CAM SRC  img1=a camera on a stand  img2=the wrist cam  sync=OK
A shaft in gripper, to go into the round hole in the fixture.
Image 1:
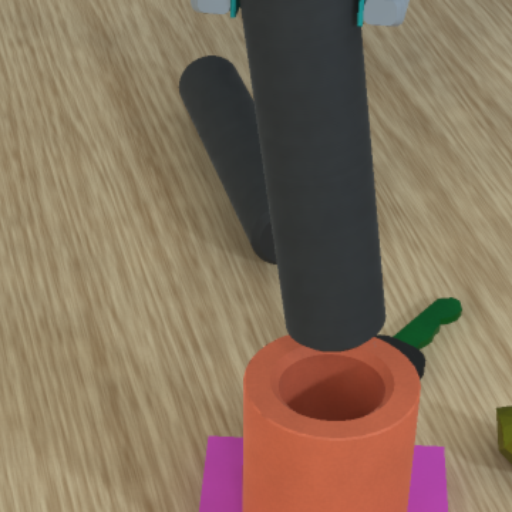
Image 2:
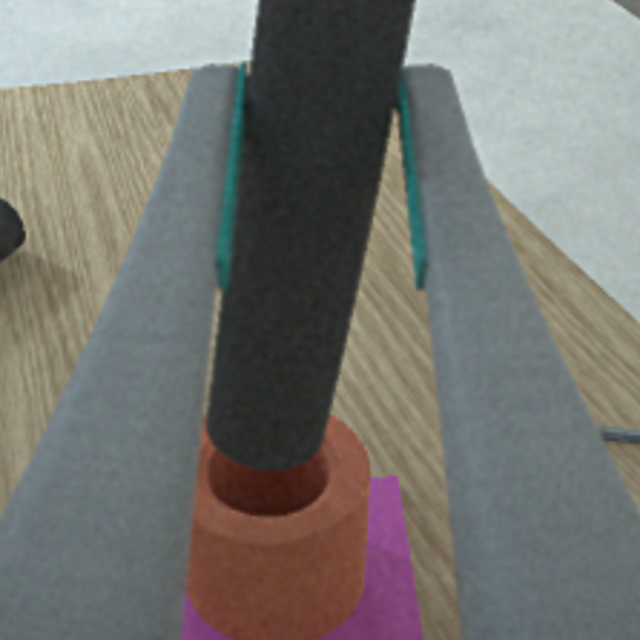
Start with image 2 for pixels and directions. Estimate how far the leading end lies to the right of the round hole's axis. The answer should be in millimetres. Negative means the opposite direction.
0
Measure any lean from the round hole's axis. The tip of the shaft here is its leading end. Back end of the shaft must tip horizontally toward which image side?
Left
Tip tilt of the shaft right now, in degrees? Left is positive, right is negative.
+7.9°
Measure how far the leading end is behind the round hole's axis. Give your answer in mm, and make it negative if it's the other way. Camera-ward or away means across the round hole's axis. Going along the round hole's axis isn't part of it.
-2
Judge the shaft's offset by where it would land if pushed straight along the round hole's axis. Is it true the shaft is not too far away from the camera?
Yes
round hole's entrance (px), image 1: (332, 380)
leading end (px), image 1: (336, 327)
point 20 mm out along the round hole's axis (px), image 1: (336, 302)
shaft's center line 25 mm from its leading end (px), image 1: (324, 223)
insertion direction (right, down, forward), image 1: [-0.04, 0.76, 0.65]
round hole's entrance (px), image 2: (267, 466)
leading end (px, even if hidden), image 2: (264, 434)
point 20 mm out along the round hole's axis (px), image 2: (264, 397)
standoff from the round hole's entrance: 12 mm
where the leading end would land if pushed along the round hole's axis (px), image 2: (266, 474)
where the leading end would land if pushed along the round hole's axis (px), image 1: (333, 374)
